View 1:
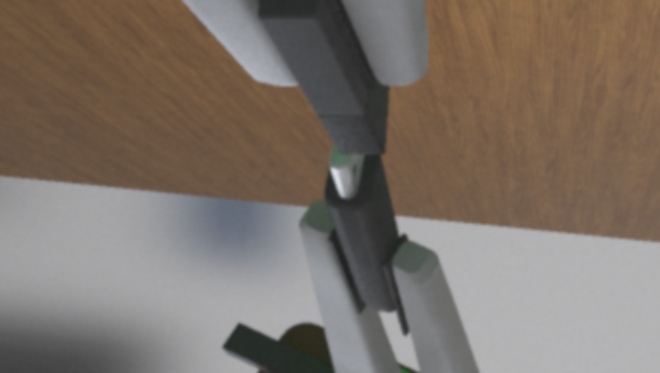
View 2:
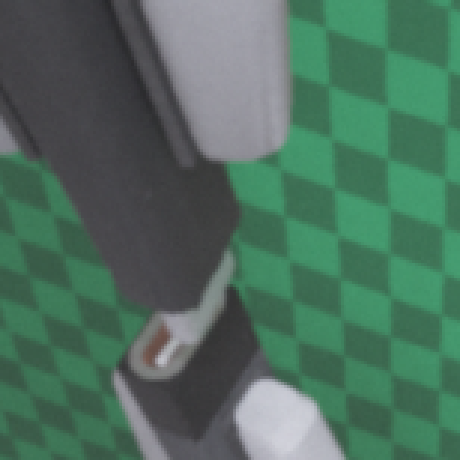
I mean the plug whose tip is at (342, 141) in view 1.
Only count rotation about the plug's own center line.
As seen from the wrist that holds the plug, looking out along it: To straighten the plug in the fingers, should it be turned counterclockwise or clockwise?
counterclockwise
